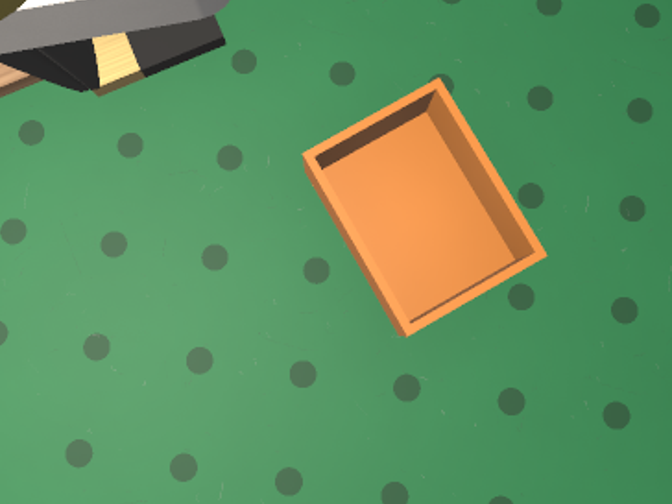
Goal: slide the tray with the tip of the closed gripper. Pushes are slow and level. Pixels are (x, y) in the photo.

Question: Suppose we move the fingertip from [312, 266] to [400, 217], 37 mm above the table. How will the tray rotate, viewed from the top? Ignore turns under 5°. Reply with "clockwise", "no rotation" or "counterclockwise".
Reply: no rotation
